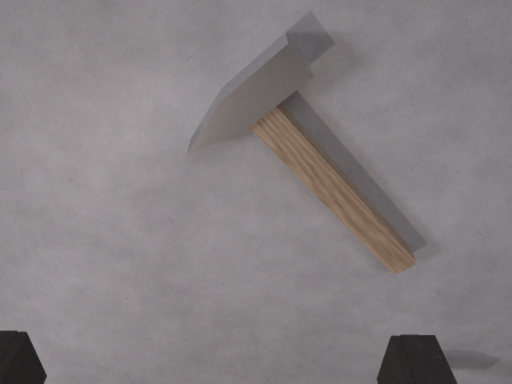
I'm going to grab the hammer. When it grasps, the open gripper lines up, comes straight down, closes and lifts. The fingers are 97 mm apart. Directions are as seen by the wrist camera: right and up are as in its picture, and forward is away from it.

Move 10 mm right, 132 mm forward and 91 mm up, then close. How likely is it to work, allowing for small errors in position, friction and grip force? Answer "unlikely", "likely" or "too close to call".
too close to call

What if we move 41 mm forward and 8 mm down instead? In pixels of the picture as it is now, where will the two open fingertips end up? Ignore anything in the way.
[94, 333] and [350, 336]

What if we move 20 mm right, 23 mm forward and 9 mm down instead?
[132, 354] and [421, 357]

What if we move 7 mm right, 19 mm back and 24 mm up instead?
[27, 284] and [436, 289]

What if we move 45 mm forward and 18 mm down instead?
[97, 355] and [348, 358]

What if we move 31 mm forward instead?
[83, 320] and [356, 323]

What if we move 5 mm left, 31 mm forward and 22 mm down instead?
[69, 381] and [343, 383]
